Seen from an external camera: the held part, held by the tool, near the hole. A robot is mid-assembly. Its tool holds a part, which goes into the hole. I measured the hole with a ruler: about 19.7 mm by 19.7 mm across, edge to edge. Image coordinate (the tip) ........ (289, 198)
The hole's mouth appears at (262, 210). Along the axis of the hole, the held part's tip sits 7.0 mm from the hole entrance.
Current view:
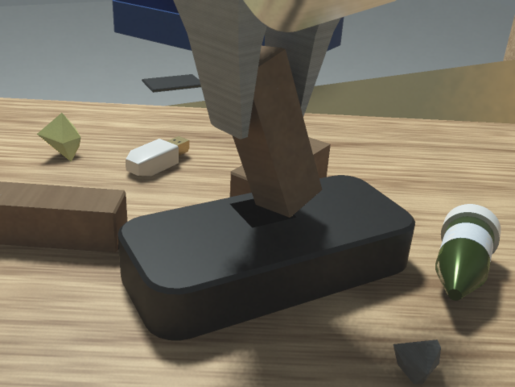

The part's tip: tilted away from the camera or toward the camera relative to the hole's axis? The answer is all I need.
Away

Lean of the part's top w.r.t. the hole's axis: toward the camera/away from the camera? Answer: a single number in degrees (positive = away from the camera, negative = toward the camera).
-7

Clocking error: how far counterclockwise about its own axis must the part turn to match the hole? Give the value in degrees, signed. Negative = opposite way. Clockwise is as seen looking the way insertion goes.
-16

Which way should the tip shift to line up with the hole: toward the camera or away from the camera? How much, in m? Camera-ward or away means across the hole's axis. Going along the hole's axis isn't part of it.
Away, 0.0015 m

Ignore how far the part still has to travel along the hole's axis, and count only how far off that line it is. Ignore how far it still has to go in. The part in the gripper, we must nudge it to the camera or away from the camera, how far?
Away from the camera, 1.5 mm.

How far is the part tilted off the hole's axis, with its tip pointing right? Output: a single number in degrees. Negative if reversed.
18

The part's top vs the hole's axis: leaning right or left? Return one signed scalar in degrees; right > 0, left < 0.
-18

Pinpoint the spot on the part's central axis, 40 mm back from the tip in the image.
(261, 108)

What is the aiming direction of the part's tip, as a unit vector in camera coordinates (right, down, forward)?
[0.27, 0.80, 0.54]

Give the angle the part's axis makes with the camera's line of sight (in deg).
56°

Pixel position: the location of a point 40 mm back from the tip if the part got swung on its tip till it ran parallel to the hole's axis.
(298, 100)

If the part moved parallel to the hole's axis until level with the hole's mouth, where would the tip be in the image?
(287, 214)
